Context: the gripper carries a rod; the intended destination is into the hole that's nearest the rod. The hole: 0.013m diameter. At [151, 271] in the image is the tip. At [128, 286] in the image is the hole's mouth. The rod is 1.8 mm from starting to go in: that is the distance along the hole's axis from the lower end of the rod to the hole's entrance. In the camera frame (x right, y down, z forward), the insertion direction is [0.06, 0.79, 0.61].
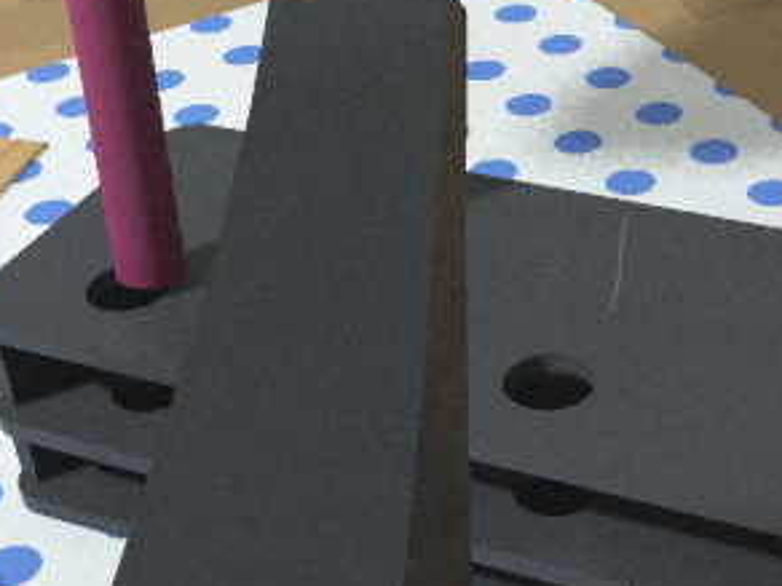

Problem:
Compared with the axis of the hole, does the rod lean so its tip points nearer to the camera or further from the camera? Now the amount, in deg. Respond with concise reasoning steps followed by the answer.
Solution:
If it were straight, the rod would be seen about 58° from end-on
It's seen about 62° from end-on
Its top leans 62 - 58 = 4° further from the camera, so its tip points nearer to the camera
Answer: 4° nearer
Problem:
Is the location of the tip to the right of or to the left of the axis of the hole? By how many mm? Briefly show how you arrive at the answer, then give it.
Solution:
Tip at [151, 271], hole at [128, 286]
Gap along the axis ≈ 1.8 mm
Pushed straight in, it lands at [154, 281]
Its miss has a component of 26.0 px to the right
Scale that way ≈ 6.76 px/mm
Offset = 26.0 / 6.76 = 3.8 mm
Answer: 3.8 mm right
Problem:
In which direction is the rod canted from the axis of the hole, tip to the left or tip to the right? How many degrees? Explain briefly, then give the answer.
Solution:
Tip at [151, 271]
30 mm back along its center line: [120, 85]
If it were straight, that would be at [110, 92]
The difference has a component of 10.8 px to the right
At about 7.22 px/mm, that's 10.8 / 7.22 = 1.5 mm
Its top leans asin(1.5 / 30) = 3° that way, so its tip points to the left
Answer: 3° left
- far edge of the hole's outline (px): [123, 265]
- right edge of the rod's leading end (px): [186, 265]
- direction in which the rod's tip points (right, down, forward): [0.03, 0.83, 0.55]
